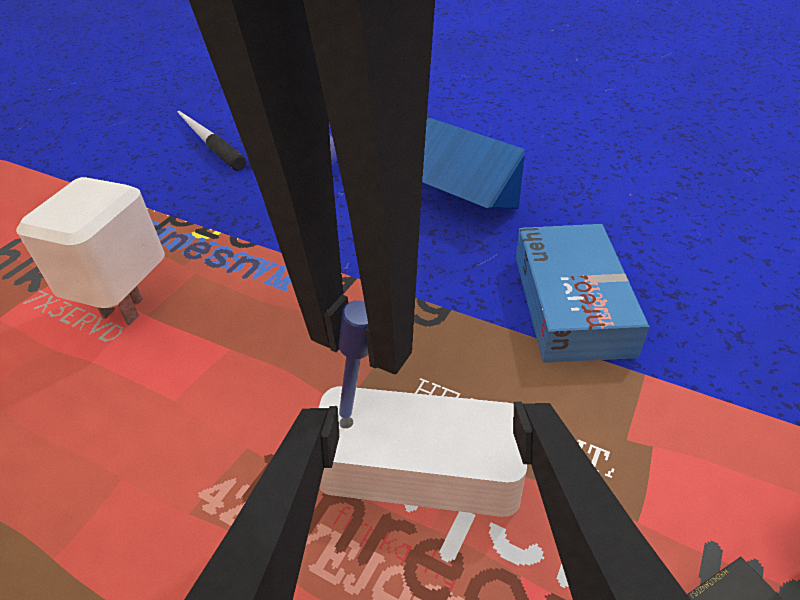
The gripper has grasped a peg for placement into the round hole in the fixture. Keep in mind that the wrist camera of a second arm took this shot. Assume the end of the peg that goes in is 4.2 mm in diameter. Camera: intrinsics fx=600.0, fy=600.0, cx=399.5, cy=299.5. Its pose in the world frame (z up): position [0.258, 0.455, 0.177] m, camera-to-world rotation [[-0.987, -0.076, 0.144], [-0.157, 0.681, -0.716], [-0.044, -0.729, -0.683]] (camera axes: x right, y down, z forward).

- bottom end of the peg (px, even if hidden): [345, 413]
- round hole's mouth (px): [346, 422]
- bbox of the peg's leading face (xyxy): [340, 408, 350, 417]
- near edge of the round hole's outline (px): [347, 428]
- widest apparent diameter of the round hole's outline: 15 px
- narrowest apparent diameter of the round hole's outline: 12 px
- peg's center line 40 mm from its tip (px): [357, 334]
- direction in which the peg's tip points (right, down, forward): [-0.14, 0.66, 0.74]
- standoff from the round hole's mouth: 3.3 mm
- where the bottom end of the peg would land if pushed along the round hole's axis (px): [346, 419]

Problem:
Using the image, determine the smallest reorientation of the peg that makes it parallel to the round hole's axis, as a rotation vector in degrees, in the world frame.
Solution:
[3, 11, 0]

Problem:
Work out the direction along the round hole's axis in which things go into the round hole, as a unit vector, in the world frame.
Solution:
[0.00, 0.00, -1.00]

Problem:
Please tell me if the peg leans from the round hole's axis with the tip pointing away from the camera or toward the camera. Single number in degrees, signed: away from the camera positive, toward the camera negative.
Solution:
7.2

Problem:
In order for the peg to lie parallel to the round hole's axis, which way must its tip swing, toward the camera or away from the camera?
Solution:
toward

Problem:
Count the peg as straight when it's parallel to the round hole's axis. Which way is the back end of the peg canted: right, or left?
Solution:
It's canted right.

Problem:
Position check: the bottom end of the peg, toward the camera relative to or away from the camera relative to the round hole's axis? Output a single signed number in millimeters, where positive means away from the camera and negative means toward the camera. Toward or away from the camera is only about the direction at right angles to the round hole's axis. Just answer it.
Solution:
1.2

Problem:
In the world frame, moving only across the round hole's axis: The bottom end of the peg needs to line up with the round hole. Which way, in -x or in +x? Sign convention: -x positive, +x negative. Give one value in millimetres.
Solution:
0.3
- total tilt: 11.9 deg
